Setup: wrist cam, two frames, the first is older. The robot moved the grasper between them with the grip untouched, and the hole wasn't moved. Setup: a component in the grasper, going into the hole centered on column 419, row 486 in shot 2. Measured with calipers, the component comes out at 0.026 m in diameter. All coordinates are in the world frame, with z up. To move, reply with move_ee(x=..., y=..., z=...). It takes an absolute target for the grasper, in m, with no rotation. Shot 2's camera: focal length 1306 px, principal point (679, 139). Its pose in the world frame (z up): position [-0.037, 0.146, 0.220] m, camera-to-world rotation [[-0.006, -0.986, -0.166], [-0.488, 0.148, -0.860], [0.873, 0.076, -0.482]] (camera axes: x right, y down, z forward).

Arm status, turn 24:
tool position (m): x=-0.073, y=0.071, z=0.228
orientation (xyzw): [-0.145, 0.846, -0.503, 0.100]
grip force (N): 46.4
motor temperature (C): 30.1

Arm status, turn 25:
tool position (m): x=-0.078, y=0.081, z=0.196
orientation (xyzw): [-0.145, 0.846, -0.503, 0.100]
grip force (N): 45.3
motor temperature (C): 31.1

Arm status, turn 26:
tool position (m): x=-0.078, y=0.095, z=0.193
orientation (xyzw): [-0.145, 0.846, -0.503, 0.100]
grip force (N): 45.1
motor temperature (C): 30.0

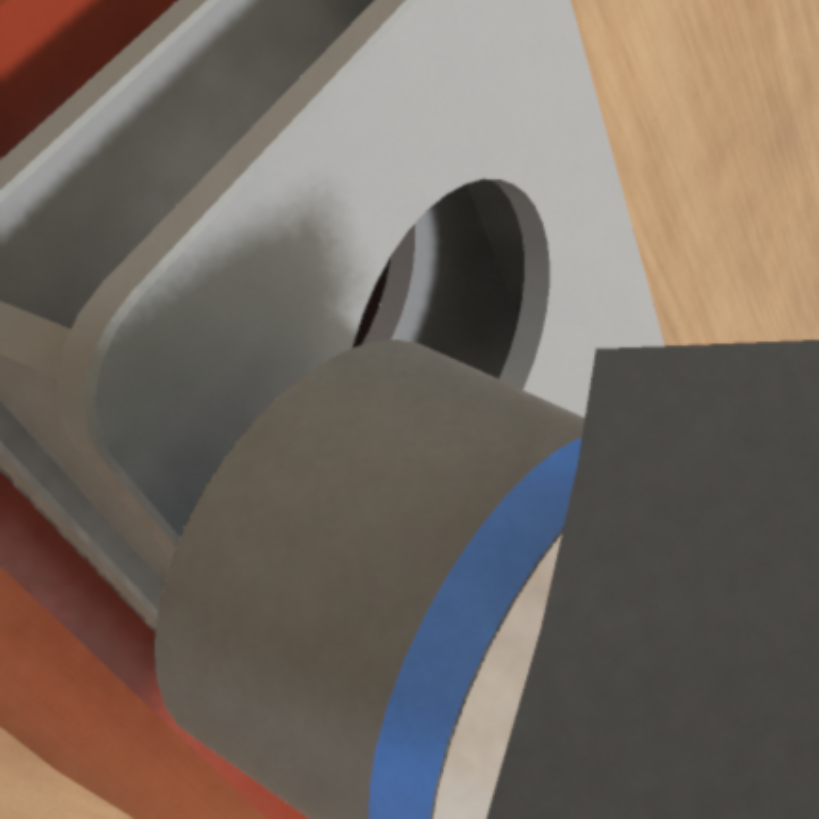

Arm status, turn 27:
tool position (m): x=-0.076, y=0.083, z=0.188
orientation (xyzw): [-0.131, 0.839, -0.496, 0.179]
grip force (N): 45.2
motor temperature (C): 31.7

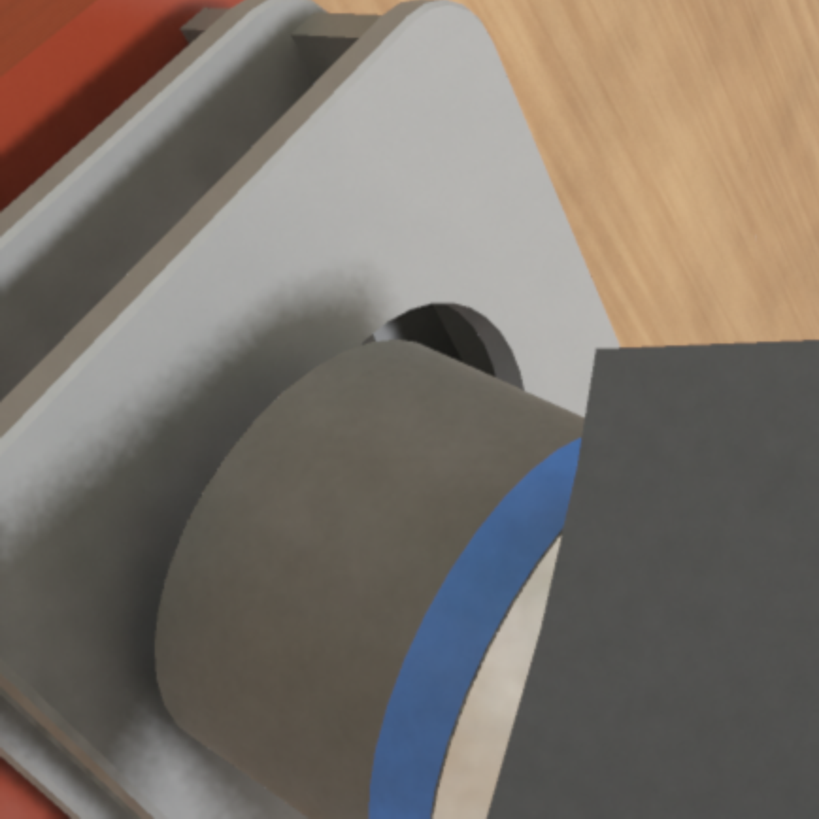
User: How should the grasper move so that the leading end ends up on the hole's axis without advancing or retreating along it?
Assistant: move_ee(x=-0.078, y=0.070, z=0.188)
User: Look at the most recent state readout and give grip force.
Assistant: 45.2 N
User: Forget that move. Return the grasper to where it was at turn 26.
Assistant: move_ee(x=-0.078, y=0.095, z=0.193)
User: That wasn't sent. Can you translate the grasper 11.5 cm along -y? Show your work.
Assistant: Now at x=-0.076, y=0.083, z=0.188
Move by x=0.000, y=-0.115, z=0.000
x: -0.076 + 0.000 = -0.076
y: 0.083 - 0.115 = -0.032
z: 0.188 + 0.000 = 0.188
=> move_ee(x=-0.076, y=-0.032, z=0.188)
